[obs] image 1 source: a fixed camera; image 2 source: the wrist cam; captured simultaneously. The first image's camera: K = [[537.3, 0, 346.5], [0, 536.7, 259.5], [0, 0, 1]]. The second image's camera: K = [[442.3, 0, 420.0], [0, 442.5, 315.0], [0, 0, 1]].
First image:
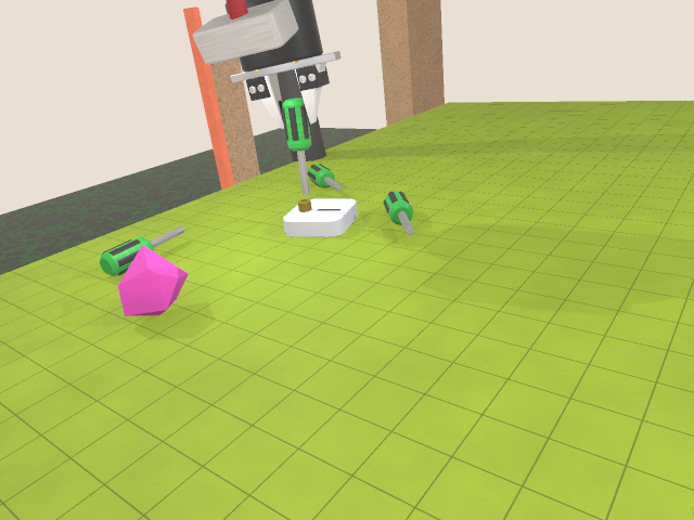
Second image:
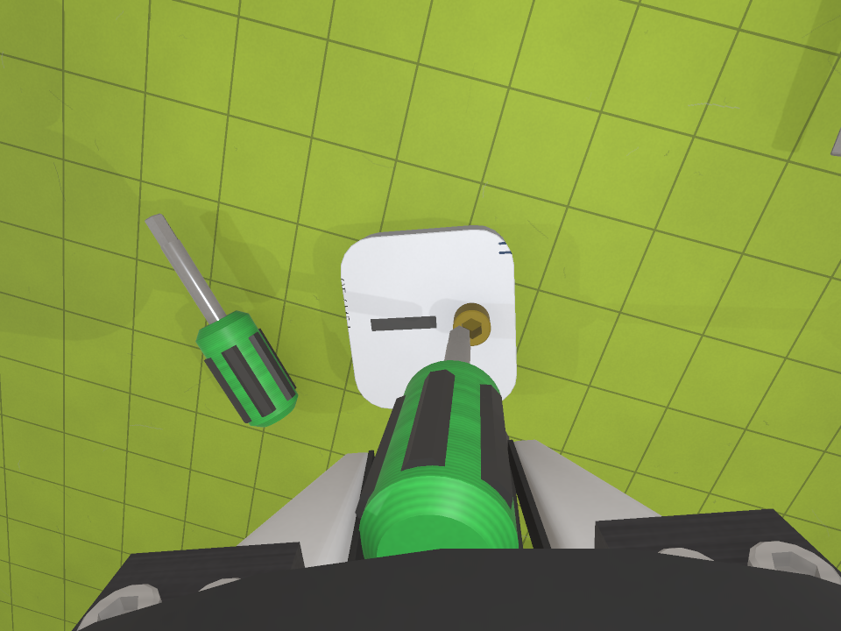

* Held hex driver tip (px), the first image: (306, 193)
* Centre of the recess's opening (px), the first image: (304, 200)
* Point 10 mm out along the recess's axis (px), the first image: (302, 190)
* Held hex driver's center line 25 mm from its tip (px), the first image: (302, 166)
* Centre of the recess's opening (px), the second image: (471, 328)
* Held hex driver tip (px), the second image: (460, 335)
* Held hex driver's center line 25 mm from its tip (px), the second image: (456, 369)
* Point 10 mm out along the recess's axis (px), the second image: (471, 339)
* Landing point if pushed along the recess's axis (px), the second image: (460, 328)
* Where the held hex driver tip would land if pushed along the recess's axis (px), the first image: (307, 200)
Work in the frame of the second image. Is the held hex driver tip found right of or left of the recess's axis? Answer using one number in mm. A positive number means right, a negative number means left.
-3.5
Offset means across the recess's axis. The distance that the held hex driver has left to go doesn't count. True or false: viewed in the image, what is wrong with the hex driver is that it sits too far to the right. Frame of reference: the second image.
False
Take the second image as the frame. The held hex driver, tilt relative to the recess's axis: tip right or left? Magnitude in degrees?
0.9° right
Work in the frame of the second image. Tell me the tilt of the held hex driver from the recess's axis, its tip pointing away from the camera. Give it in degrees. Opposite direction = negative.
0.2
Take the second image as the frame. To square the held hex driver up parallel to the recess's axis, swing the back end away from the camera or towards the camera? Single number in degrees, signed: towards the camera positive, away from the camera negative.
-0.2
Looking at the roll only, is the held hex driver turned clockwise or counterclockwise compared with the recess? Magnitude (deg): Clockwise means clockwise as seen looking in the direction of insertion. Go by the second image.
0.0°
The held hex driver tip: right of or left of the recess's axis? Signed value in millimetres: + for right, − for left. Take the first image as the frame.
3.1
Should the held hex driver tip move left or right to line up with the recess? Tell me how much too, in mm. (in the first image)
3.1 mm left
